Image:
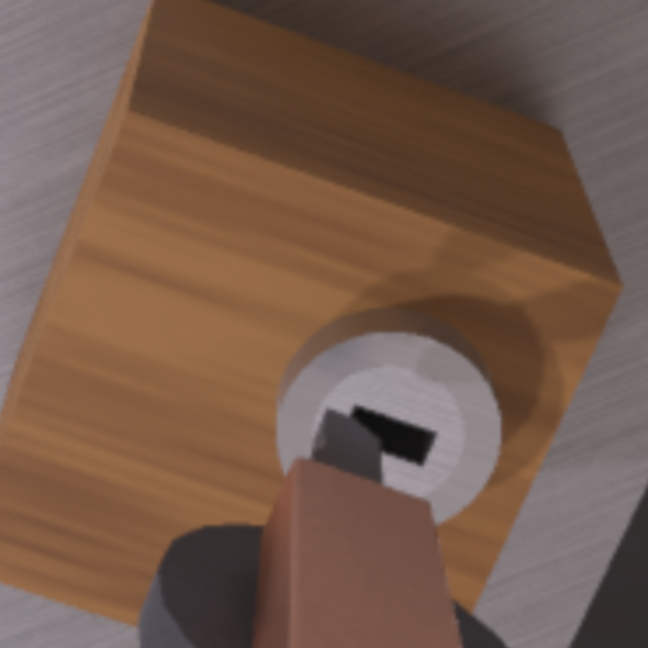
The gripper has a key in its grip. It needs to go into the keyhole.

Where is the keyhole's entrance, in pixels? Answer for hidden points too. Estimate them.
[388, 435]
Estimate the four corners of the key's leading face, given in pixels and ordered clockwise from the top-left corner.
[326, 407], [350, 415], [338, 445], [314, 437]
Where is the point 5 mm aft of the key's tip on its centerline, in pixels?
[333, 450]
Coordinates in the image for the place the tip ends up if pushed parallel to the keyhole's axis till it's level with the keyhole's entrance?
[330, 387]
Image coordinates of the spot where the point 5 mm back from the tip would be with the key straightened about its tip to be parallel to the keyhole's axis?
[333, 456]
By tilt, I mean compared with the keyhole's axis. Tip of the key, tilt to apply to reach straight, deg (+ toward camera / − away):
6°
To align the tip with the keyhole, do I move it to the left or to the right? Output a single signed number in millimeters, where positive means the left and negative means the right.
-5
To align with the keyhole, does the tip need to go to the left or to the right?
right
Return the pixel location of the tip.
[332, 426]
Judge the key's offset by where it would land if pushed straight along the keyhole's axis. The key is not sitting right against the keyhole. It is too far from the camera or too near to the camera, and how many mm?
Too near to the camera, by 5 mm.
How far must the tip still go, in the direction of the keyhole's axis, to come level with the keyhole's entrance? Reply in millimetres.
7 mm
